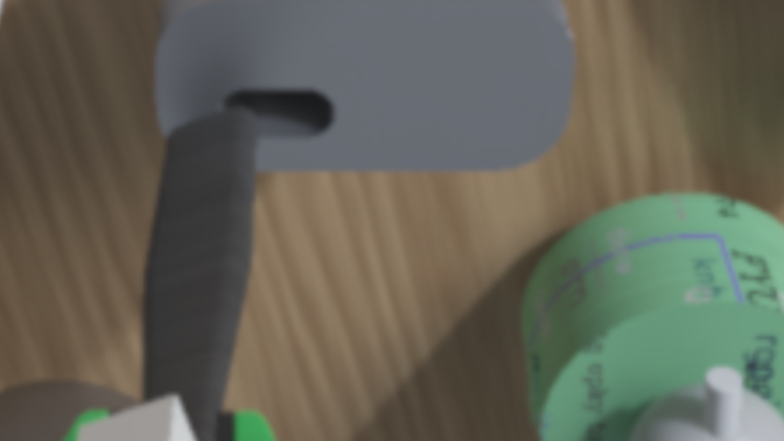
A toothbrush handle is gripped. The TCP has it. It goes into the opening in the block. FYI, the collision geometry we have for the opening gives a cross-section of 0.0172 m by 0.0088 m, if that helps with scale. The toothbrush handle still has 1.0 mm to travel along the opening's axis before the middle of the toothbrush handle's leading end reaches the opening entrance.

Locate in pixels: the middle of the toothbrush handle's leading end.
(212, 124)
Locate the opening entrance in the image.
(276, 113)
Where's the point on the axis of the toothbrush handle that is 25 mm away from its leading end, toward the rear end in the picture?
(206, 184)
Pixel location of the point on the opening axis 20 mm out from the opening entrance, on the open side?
(277, 197)
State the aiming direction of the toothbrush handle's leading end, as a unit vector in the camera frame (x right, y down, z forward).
[0.01, -0.22, 0.98]
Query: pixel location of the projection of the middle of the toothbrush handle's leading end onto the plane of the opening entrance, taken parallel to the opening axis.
(212, 120)
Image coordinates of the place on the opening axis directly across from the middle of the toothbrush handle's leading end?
(276, 117)
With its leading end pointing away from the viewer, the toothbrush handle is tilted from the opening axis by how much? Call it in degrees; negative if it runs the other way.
+16.7
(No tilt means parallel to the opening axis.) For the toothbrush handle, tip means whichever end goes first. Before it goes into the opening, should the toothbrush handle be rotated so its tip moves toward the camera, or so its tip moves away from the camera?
It should be rotated so its tip moves toward the camera.
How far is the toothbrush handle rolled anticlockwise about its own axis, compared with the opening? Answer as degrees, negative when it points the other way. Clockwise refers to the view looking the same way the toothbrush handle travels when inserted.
+20.0
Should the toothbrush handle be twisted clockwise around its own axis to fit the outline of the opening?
yes
